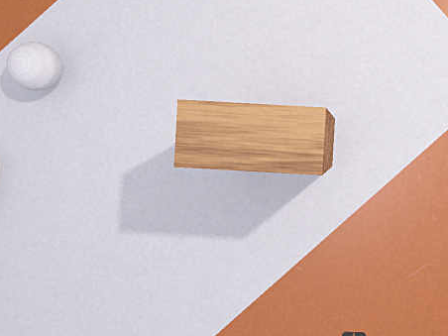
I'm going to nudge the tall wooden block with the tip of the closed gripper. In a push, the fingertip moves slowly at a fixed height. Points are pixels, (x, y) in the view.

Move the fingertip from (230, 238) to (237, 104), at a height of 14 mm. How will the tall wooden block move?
It slides, and turns clockwise by about 30° (seen from above).
